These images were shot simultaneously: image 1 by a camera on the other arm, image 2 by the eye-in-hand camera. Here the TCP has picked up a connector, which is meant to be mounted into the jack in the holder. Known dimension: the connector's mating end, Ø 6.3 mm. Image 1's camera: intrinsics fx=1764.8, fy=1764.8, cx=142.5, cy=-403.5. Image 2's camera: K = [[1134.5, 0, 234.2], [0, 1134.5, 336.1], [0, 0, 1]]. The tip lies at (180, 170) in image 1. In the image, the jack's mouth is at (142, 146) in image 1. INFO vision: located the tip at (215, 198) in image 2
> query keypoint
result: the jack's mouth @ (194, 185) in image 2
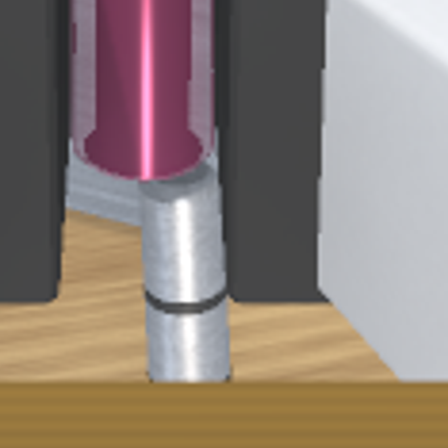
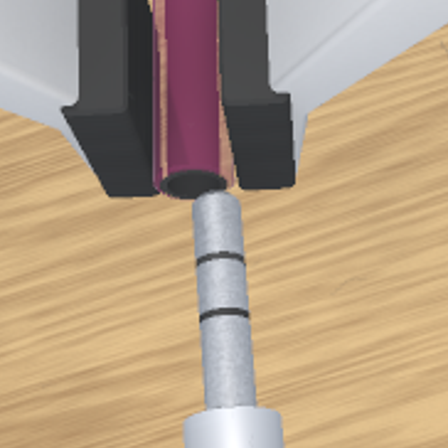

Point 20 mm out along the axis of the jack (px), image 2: (196, 330)
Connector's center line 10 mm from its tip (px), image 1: (185, 291)
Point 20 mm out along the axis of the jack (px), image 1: (142, 381)
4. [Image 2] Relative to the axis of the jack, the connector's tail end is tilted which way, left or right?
Right
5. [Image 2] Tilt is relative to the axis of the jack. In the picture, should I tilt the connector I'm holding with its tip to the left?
No
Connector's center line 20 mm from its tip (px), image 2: (226, 342)
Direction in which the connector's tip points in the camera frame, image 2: [-0.07, -0.94, 0.33]
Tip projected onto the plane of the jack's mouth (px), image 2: (215, 183)
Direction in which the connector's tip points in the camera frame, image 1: [-0.05, -0.98, -0.19]
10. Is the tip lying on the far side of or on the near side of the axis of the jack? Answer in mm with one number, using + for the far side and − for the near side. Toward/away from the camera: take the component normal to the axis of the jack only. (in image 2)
0
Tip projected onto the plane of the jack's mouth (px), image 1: (180, 146)
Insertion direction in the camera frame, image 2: [-0.03, -0.95, 0.30]
